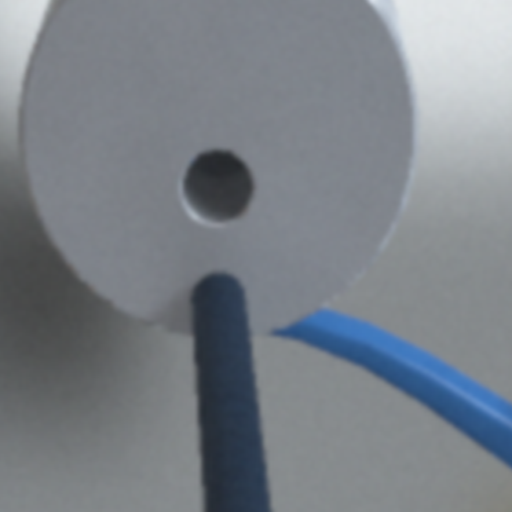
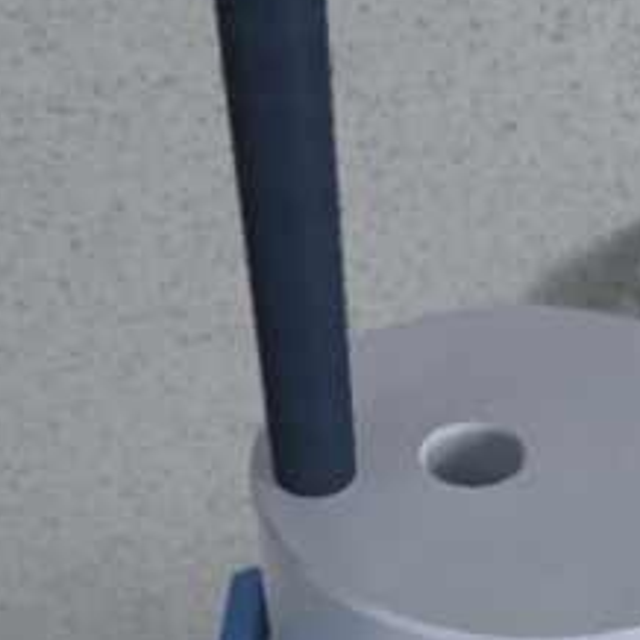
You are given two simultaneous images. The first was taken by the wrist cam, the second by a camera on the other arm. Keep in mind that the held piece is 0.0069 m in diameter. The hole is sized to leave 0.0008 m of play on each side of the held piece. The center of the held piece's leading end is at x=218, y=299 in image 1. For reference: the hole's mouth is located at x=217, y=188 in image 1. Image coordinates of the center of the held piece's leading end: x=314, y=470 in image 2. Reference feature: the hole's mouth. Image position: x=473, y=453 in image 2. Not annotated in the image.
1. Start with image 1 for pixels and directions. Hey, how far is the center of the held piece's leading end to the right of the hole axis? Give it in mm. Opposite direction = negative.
0.7

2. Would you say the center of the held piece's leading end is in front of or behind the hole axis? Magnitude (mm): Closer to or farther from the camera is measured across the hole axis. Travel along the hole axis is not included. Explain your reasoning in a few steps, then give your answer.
Image 1: tip at x=218, y=299, hole at x=217, y=188
Image 2: tip at x=314, y=470, hole at x=473, y=453
Let g be the gap along the axis, d the offset away from image 1's camera, and s the offset to the right in image 1
s ≈ 0.7 mm
In image 1 it looks 12.7 mm out along the axis: 0.32 g + 0.95 d = 12.7
In image 2 it looks -1.4 mm out along the axis: 0.8 g - 0.1 d - 0.59 s = -1.4
Solving: g = 0.4 mm, d = 13.2 mm
So: behind, 13.2 mm

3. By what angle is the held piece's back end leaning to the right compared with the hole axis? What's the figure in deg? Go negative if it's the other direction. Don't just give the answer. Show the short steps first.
Tip at x=218, y=299
30 mm back along its center line: x=228, y=407
If it were straight, that would be at x=213, y=407
The difference has a component of 14.2 px to the right
At about 8.97 px/mm, that's 14.2 / 8.97 = 1.6 mm
Its back end leans asin(1.6 / 30) = 3° that way, so its tip points to the left
So: 3
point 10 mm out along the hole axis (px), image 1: x=215, y=218
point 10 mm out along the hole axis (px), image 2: x=473, y=350
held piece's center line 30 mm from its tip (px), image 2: x=281, y=118
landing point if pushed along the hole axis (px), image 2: x=315, y=473
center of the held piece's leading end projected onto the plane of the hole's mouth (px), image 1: x=218, y=298
